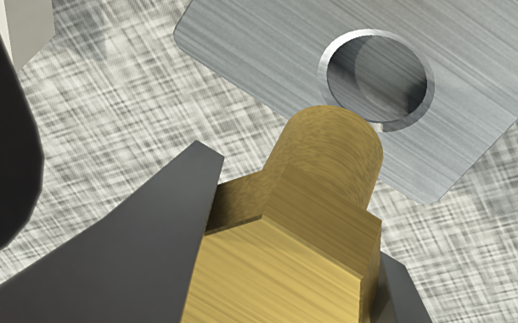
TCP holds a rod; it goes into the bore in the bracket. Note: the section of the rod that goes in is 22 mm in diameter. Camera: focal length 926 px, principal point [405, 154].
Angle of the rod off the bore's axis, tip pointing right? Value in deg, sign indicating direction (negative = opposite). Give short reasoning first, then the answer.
Tip at [331, 149]
30 mm back along its center line: [293, 239]
If it were straight, that would be at [297, 241]
The difference has a component of 4.4 px left
At about 5.45 px/mm, that's 4.4 / 5.45 = 0.8 mm
Its back end leans asin(0.8 / 30) = 2° that way, so its tip points right
Answer: 2
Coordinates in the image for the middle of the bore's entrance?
[375, 82]
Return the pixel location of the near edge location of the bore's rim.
[391, 40]
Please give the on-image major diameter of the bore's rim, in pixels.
102 px
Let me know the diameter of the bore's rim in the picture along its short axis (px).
86 px
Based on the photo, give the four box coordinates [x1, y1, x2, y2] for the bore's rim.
[325, 36, 426, 125]
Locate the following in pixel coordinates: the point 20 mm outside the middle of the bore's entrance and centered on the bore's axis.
[359, 128]
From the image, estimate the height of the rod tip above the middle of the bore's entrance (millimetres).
31.8 mm
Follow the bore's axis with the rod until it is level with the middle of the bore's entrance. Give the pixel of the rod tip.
[360, 74]
